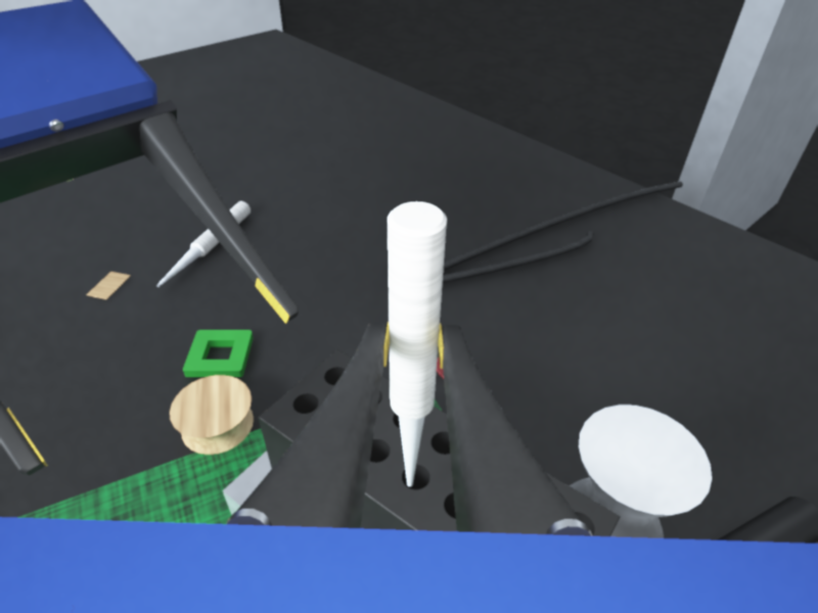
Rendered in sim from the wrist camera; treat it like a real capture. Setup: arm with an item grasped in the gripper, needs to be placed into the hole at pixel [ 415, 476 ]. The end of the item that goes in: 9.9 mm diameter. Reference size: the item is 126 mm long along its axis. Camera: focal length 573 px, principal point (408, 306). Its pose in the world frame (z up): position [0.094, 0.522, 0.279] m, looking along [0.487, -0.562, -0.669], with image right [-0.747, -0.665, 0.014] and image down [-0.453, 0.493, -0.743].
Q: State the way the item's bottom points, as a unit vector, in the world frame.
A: [0.01, -0.01, -1.00]
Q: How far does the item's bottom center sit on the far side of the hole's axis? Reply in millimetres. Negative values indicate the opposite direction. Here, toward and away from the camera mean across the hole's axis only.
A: -9.5
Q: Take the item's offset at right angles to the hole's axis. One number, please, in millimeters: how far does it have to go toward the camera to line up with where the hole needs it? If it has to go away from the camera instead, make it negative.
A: -9.5 mm
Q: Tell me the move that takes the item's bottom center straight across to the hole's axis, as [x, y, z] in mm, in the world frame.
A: [4.3, -8.8, 0.0]
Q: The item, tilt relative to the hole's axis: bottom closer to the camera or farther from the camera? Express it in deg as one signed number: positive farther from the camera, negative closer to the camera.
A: +1
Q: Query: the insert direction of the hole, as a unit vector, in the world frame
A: [0.00, 0.00, -1.00]
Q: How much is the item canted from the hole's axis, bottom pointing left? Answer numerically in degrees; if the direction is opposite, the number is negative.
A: 0
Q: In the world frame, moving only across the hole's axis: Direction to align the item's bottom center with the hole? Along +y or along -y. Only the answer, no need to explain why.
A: -y
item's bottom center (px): (409, 484)
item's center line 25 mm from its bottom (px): (410, 448)
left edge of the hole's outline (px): (401, 476)
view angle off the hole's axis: 31°
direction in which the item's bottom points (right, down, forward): [-0.01, 0.74, 0.68]
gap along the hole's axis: 10.1 mm
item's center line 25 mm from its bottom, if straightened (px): (410, 447)
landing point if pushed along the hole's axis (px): (409, 497)
